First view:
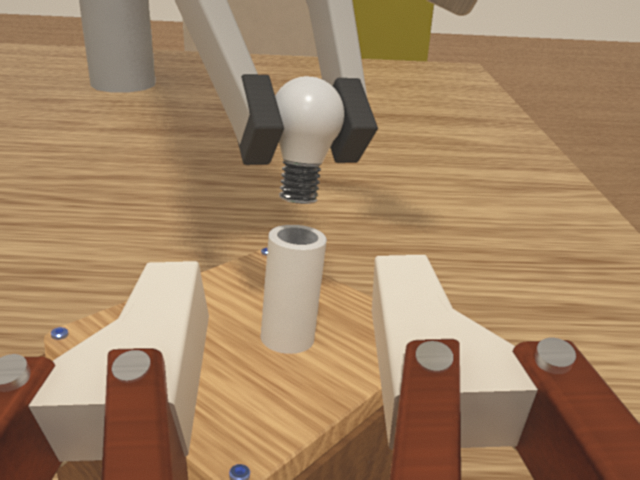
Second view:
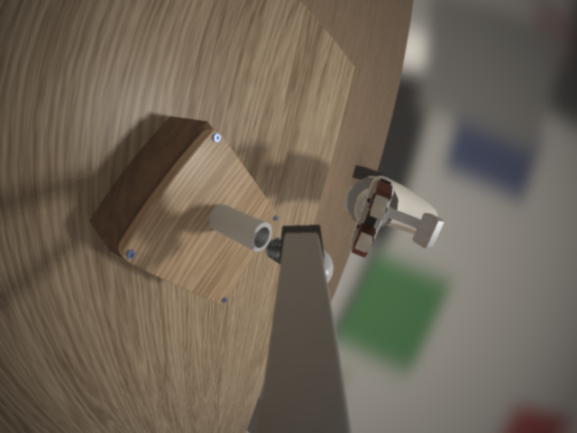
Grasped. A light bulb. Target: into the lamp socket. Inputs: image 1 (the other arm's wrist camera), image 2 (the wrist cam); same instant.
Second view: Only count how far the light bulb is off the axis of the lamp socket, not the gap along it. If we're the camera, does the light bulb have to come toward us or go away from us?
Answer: away from us
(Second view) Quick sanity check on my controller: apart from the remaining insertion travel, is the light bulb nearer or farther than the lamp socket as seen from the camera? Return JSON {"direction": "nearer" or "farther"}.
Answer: {"direction": "nearer"}
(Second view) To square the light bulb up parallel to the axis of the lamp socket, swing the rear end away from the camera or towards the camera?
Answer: Away
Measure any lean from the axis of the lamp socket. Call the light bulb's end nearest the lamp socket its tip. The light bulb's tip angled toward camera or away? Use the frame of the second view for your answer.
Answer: away
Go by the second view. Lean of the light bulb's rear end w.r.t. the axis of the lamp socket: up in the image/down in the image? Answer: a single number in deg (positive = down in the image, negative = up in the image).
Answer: 3.8
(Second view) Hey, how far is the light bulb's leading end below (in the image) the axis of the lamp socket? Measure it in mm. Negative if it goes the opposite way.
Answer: 2.4
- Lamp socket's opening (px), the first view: (297, 236)
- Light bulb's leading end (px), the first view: (298, 199)
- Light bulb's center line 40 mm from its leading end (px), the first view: (311, 82)
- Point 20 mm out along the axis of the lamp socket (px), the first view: (303, 182)
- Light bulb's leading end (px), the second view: (273, 247)
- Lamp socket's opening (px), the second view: (262, 237)
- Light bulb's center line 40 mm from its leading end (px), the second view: (325, 276)
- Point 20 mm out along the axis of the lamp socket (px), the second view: (286, 249)
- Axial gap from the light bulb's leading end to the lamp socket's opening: 12.5 mm
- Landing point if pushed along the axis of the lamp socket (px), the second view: (258, 240)
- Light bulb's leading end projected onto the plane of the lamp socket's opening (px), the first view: (295, 232)
